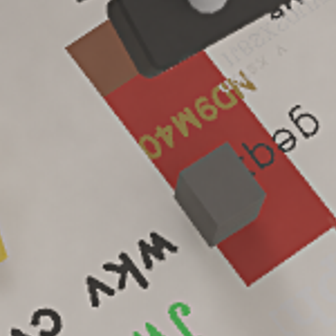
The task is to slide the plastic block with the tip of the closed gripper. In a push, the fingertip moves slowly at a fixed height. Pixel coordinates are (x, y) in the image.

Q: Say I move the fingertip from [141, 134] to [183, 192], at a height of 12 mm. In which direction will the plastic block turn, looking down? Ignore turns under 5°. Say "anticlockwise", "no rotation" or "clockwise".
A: anticlockwise
